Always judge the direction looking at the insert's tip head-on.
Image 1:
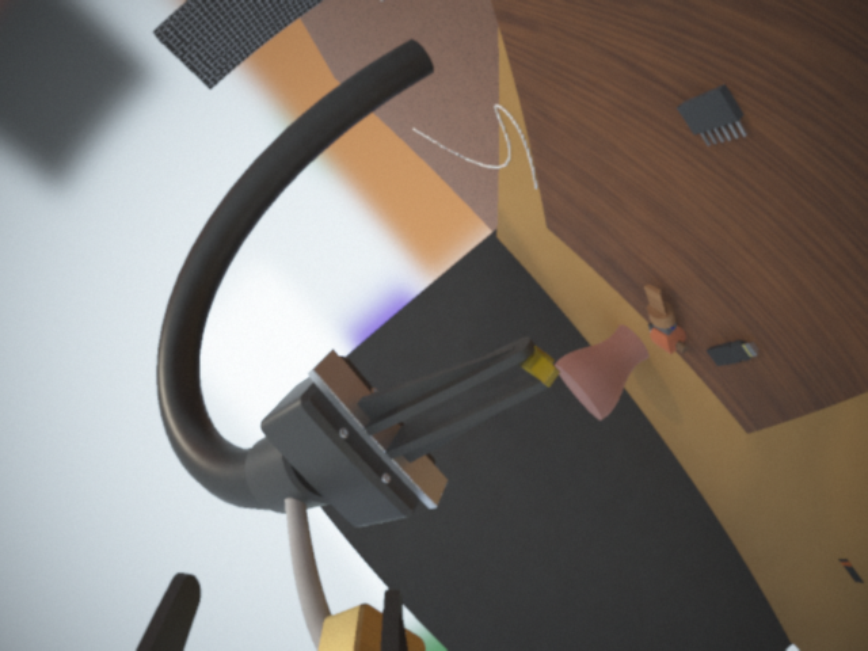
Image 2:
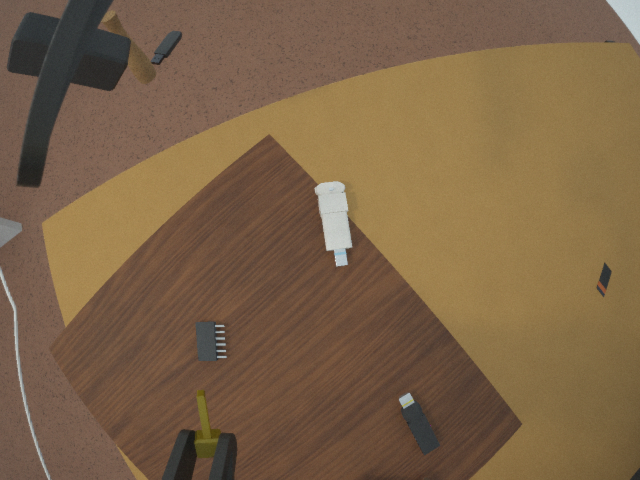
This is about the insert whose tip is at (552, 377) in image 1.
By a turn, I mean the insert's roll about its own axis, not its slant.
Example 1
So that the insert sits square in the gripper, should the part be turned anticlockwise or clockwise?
Clockwise

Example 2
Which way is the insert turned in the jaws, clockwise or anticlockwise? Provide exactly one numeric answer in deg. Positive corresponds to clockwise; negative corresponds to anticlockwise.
-18
